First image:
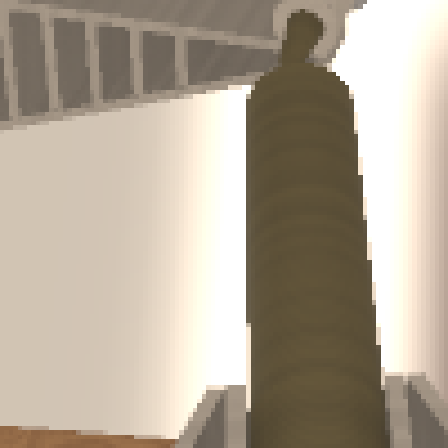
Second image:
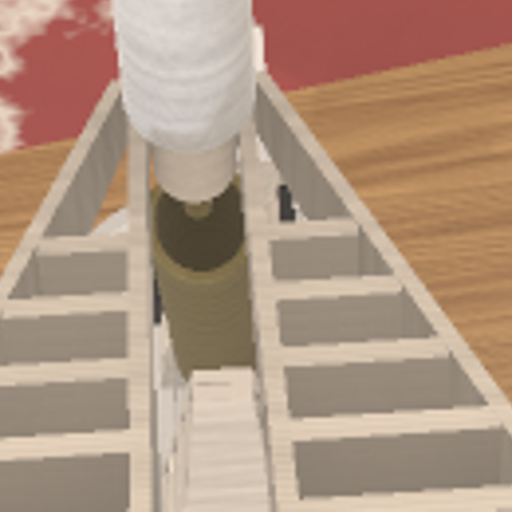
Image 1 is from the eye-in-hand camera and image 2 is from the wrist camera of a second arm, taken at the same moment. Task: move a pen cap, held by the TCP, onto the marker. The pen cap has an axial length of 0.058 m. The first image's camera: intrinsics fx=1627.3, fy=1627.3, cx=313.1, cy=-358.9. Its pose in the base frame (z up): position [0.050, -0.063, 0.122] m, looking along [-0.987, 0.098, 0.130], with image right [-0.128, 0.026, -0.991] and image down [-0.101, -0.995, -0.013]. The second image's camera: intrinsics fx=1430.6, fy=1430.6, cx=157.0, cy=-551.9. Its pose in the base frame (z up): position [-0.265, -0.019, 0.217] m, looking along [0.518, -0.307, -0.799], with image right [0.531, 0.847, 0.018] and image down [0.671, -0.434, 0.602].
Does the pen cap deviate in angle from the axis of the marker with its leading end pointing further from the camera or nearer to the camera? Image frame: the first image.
further

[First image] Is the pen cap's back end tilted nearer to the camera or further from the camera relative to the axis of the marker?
nearer

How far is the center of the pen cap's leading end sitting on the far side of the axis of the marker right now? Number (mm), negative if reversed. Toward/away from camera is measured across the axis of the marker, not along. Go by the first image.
-1.1
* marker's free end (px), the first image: (290, 62)
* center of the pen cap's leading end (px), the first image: (299, 105)
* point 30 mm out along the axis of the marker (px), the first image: (211, 253)
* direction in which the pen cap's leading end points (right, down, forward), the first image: [-0.04, -0.38, 0.92]
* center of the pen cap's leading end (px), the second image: (201, 219)
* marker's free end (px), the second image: (197, 205)
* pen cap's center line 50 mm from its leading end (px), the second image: (215, 330)
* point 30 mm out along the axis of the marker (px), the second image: (210, 366)
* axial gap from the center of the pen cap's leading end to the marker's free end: 7.1 mm
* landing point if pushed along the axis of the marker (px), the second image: (198, 177)
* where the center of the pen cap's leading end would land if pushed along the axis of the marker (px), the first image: (315, 65)

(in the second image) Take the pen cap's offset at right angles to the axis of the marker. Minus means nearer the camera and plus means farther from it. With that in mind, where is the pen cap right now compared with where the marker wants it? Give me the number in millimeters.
+3.0 mm

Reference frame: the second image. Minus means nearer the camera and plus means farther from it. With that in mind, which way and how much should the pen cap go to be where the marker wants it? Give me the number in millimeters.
-3.0 mm
